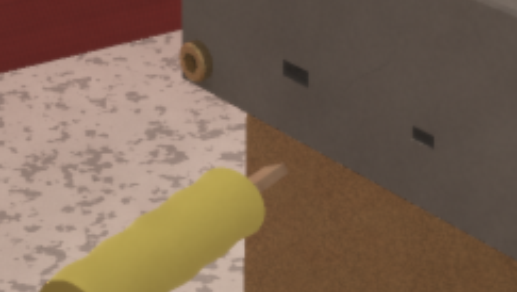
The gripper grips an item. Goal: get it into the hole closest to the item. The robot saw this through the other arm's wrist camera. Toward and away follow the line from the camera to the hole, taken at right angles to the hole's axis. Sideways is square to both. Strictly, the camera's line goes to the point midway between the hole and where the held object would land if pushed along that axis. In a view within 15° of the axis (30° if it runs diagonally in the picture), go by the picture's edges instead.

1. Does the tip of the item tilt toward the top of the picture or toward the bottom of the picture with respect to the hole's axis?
up
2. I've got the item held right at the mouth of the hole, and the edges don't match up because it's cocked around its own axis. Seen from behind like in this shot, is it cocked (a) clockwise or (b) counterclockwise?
b
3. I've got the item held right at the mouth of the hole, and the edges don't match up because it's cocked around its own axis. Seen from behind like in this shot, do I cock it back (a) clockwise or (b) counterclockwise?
a
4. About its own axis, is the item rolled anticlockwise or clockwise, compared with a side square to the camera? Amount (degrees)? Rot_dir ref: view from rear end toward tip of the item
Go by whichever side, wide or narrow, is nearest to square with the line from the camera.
Can't tell exactly from this view: probably between 34° clockwise and 4° clockwise. A closer look or another angle would help.
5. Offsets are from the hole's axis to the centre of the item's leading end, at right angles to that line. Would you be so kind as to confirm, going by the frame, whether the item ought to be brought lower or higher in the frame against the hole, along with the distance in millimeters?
Lower, 4 mm
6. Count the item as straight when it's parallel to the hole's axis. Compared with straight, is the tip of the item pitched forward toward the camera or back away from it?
The tip is pitched back away from the camera.
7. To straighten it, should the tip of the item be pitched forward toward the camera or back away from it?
The tip should be pitched forward toward the camera.
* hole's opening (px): x=422, y=137
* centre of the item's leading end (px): x=276, y=169
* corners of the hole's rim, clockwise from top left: x=412, y=126, x=433, y=137, x=433, y=149, x=412, y=138
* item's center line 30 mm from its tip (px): x=123, y=277
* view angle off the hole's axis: 49°
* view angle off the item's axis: 47°
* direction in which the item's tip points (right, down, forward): [0.58, -0.30, 0.75]
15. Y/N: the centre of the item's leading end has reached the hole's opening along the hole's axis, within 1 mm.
no
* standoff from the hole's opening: 25 mm
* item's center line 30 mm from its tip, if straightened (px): x=88, y=245
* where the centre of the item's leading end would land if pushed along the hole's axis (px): x=411, y=114
